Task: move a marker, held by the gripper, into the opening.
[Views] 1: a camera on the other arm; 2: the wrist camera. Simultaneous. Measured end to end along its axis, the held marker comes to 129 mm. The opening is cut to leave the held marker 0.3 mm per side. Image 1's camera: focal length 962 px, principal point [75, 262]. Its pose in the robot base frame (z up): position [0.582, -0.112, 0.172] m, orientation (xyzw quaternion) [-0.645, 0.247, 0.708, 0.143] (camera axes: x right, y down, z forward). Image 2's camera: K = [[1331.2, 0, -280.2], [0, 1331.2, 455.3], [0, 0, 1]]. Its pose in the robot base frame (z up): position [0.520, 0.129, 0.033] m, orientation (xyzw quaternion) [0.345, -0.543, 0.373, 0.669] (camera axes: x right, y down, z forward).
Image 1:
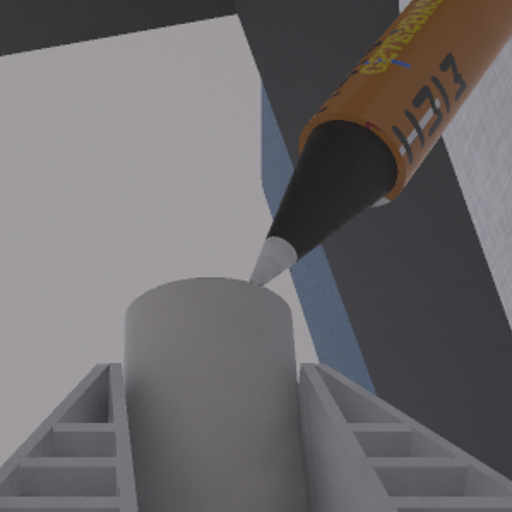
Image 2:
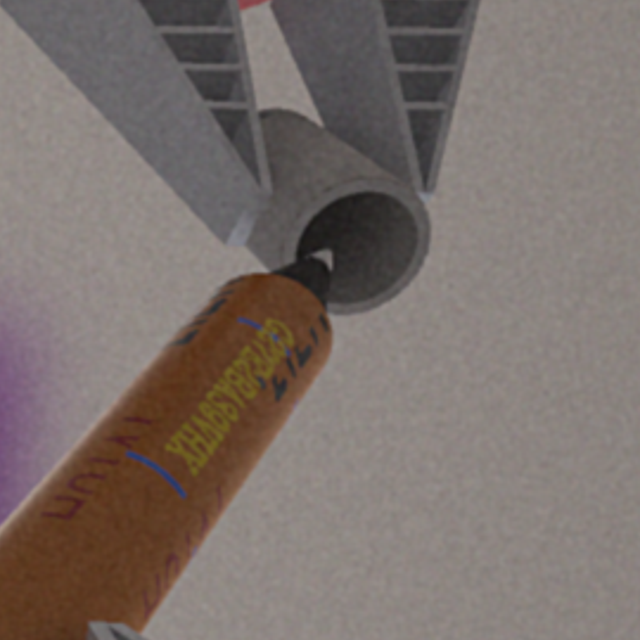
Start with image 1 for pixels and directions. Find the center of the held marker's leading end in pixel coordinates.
[254, 284]
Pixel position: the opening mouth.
[207, 317]
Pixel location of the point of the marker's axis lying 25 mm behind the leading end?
[337, 178]
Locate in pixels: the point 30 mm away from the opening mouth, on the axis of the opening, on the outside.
[202, 143]
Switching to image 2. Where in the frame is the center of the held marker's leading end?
[326, 255]
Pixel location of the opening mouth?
[356, 248]
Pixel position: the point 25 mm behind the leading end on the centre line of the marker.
[274, 321]
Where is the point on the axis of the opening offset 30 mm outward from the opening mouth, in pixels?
[443, 323]
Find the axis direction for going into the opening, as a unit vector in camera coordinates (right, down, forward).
[0.04, -0.47, 0.88]
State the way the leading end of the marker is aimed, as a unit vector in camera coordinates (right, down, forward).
[0.59, -0.46, 0.67]
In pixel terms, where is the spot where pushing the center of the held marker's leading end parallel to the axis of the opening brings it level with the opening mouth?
[313, 244]
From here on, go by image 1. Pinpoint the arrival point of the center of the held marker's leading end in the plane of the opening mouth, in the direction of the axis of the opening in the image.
[256, 317]
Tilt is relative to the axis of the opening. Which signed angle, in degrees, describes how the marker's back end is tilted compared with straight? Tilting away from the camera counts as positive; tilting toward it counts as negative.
+12.7°
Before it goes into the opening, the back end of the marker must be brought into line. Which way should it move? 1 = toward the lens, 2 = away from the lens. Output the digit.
1
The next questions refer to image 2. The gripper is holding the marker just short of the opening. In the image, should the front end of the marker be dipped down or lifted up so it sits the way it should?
down
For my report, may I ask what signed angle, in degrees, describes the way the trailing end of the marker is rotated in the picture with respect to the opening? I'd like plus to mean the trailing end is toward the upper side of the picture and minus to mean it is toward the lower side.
-5.5°
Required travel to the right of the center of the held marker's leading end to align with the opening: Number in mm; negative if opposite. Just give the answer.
6.5
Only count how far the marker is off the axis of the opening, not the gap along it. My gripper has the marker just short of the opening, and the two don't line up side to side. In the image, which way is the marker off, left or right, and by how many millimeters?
Left, 6.5 mm
